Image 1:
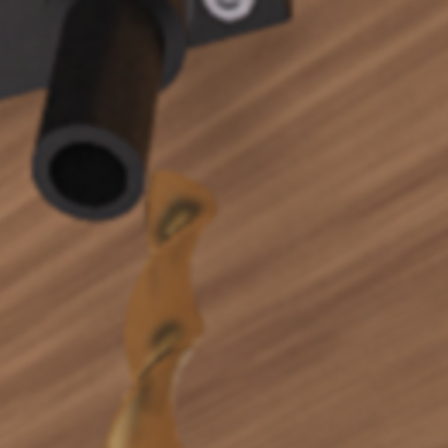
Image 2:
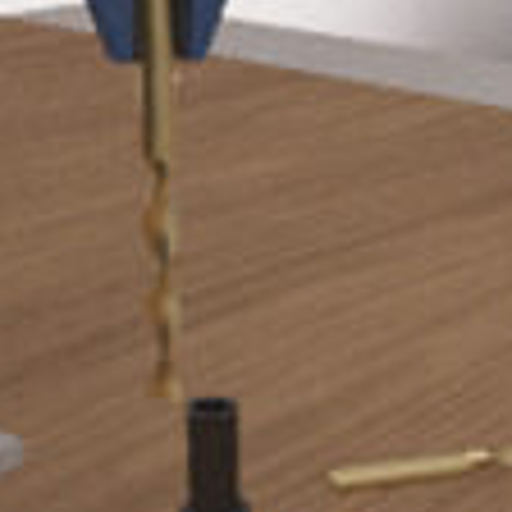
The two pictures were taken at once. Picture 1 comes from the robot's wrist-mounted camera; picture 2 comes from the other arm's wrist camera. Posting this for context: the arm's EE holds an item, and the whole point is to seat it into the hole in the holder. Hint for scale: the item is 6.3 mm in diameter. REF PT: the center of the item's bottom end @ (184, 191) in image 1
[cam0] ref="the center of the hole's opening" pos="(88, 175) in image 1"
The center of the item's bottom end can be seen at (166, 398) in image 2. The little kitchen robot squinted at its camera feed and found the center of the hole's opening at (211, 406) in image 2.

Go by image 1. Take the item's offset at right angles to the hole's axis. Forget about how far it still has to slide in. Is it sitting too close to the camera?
Yes
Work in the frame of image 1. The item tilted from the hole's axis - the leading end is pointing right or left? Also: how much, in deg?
1° right
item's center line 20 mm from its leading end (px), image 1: (163, 343)
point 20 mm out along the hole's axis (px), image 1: (59, 326)
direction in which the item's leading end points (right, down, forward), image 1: [0.00, -0.76, 0.65]
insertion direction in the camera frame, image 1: [-0.01, -0.78, 0.63]
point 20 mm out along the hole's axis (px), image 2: (208, 306)
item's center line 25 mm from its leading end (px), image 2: (162, 270)
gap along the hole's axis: 3.0 mm
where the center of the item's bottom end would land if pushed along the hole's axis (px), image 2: (166, 412)
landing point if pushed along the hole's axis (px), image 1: (187, 170)
